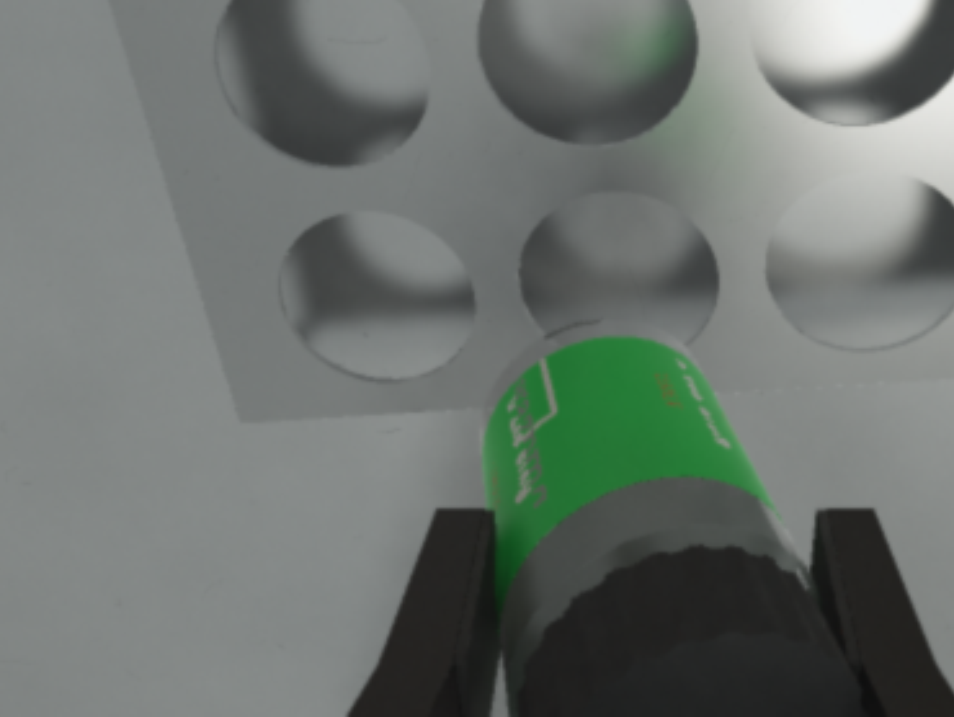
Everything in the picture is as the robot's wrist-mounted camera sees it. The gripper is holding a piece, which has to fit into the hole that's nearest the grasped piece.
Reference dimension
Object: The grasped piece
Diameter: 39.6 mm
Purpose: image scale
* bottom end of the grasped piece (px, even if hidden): [595, 415]
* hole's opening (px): [618, 283]
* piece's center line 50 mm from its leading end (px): [671, 663]
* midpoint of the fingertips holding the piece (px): [654, 568]
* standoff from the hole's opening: 43.3 mm

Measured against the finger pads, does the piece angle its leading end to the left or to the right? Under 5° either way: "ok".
left

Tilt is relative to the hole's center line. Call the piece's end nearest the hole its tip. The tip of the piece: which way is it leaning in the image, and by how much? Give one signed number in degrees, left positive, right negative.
15.2°

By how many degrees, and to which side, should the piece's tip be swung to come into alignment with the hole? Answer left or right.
15.2 degrees, right

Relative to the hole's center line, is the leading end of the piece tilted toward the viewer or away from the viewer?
away

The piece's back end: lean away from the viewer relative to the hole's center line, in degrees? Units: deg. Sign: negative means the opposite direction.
-5.8
